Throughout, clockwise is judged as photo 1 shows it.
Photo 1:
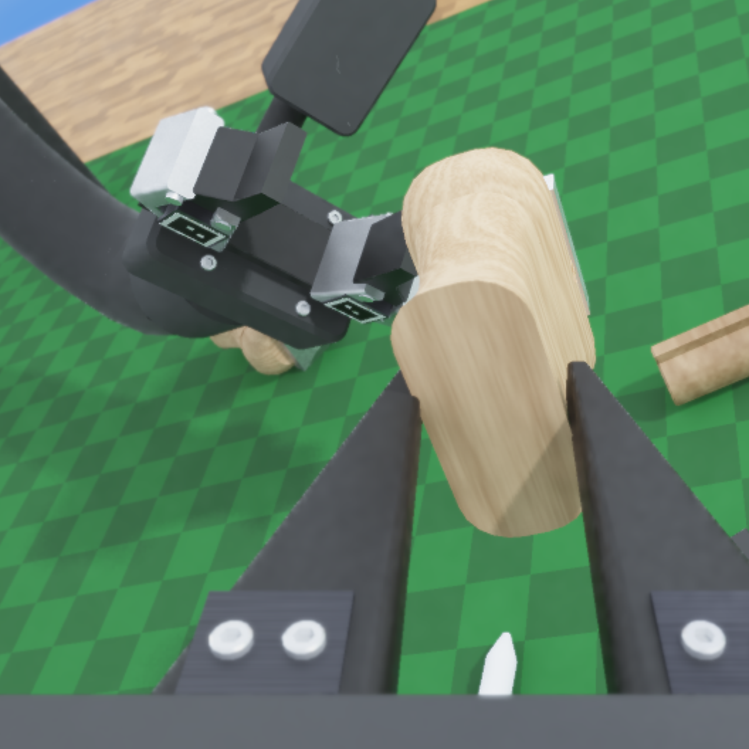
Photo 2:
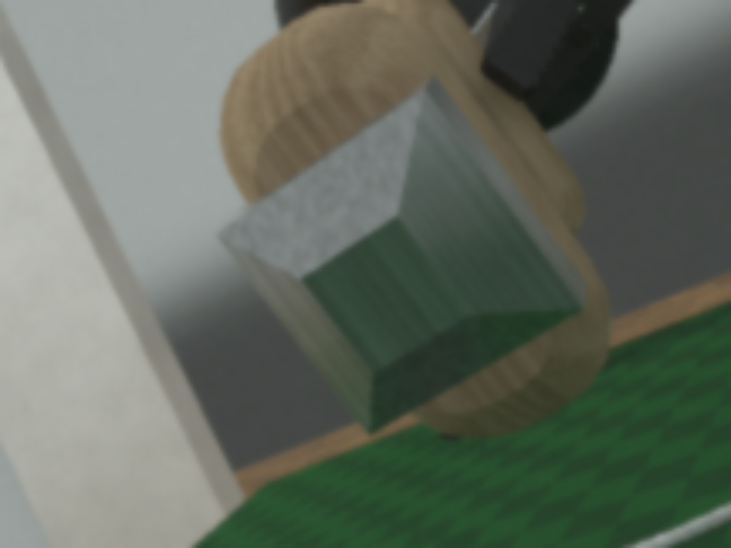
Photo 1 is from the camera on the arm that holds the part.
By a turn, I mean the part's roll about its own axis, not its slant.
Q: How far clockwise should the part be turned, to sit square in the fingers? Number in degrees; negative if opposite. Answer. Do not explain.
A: 18
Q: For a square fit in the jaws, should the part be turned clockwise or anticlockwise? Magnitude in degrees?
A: clockwise, 18°
